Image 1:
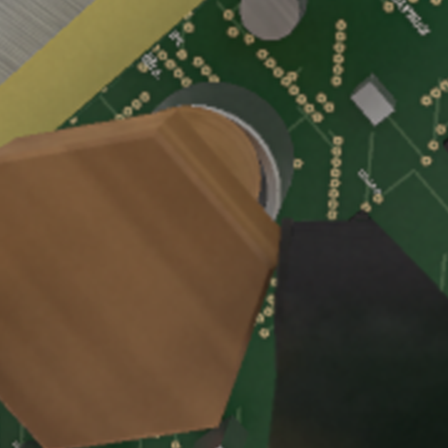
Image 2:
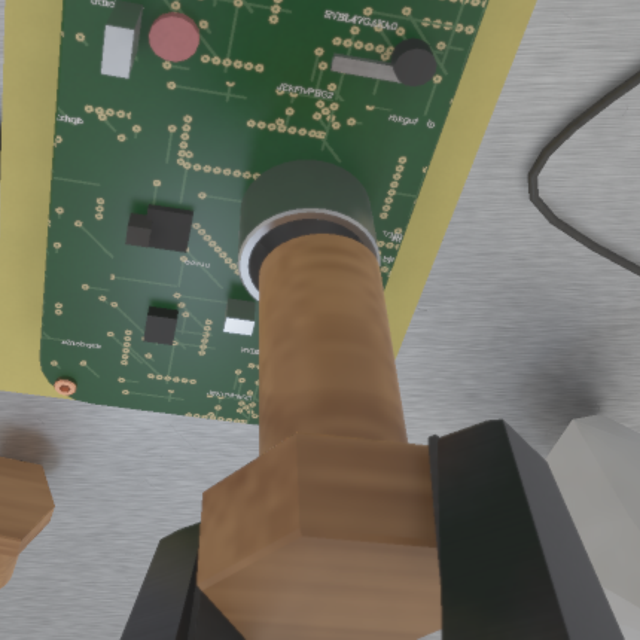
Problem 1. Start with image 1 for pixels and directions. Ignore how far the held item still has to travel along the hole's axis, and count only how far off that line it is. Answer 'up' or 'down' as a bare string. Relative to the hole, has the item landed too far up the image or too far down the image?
up
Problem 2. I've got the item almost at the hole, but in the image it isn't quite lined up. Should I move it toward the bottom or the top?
bottom
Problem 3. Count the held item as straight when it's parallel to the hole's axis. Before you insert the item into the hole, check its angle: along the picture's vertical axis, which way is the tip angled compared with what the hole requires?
Down
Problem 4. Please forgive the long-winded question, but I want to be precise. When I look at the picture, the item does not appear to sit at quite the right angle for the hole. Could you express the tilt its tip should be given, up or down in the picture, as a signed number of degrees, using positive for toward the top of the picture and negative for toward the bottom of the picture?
+5°
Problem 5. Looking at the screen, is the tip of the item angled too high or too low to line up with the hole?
Too low
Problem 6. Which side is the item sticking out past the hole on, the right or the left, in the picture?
left
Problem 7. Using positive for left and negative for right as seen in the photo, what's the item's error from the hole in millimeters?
+0.6 mm
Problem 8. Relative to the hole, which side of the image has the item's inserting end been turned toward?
Left
